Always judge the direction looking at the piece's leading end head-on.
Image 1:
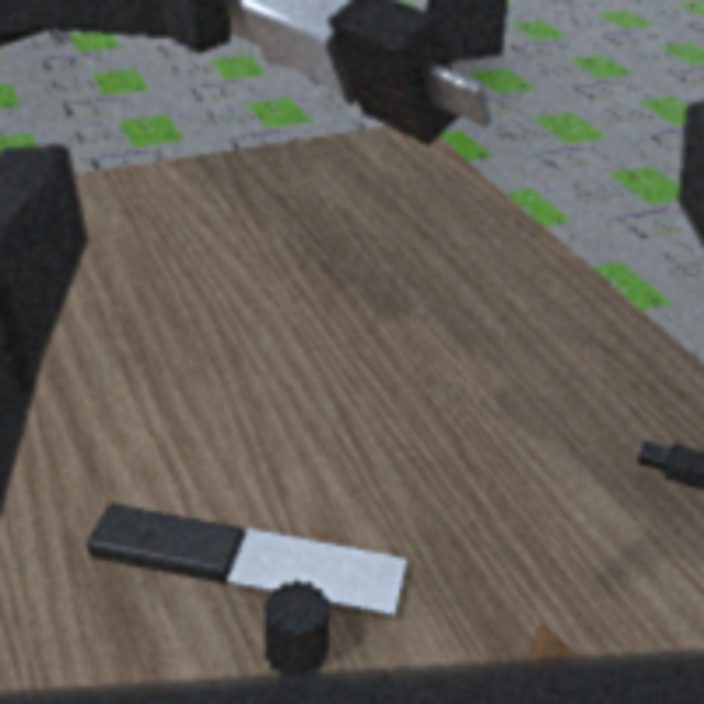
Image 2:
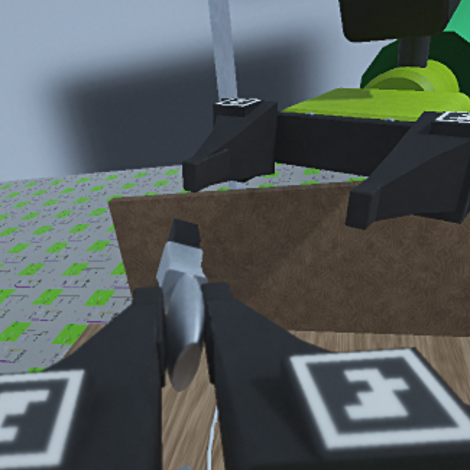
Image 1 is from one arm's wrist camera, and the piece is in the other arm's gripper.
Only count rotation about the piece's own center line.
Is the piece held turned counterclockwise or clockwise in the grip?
counterclockwise
